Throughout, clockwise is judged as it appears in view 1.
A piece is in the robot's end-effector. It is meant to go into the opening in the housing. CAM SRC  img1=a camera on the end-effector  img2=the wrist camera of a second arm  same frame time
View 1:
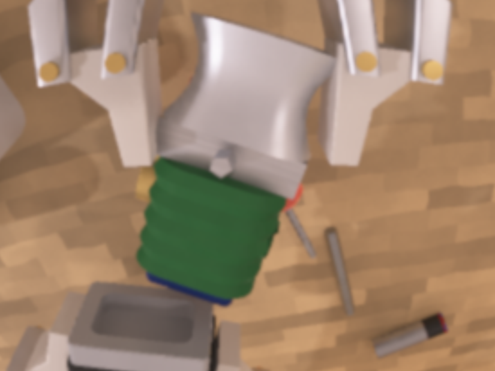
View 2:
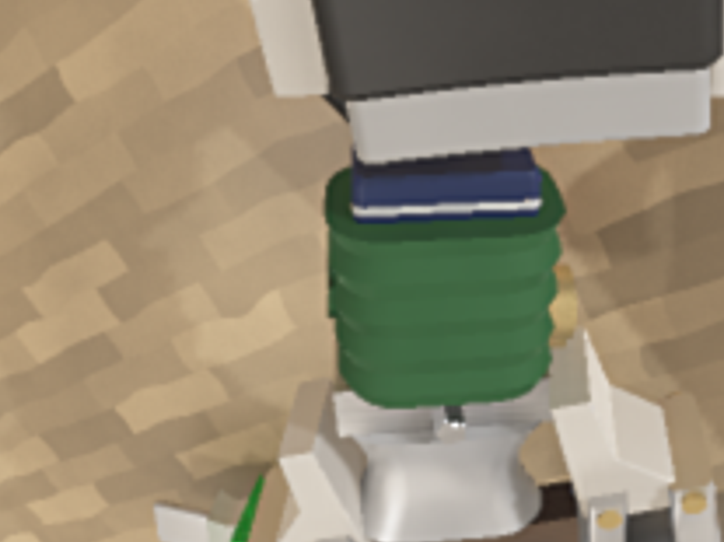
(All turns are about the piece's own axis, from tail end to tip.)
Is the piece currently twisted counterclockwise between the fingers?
no
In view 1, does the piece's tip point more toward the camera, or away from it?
away
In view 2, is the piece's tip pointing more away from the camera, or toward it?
toward
